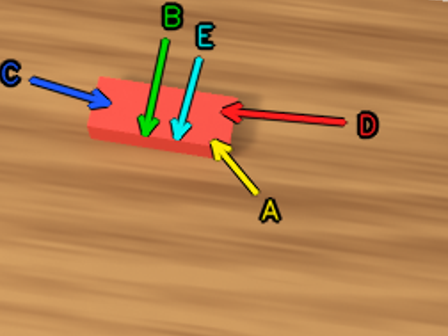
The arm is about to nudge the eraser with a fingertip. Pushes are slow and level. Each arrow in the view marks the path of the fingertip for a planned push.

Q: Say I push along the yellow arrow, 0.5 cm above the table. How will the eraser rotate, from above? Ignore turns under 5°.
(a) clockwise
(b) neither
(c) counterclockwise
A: c
